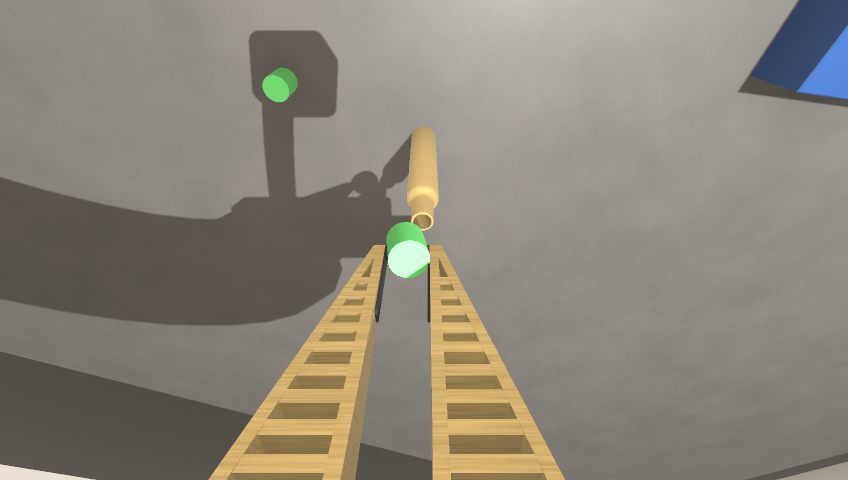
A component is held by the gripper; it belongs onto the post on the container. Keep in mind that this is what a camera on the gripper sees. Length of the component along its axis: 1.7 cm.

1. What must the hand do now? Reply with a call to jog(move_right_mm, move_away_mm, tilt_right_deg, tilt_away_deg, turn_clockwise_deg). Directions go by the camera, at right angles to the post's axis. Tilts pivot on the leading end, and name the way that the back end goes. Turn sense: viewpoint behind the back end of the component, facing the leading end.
jog(6.9, 8.1, -7, 15, 0)
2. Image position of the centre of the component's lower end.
(405, 239)
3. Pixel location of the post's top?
(422, 221)
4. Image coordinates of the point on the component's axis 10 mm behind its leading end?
(407, 250)
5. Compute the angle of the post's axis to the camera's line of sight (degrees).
36°
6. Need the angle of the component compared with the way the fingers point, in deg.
12°
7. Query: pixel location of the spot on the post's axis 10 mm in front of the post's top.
(422, 235)
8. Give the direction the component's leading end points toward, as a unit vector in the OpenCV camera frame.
[-0.14, -0.42, 0.90]
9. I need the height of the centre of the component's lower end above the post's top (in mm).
23 mm
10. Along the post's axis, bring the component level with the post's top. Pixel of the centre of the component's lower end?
(407, 206)
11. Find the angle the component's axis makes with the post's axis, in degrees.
16°
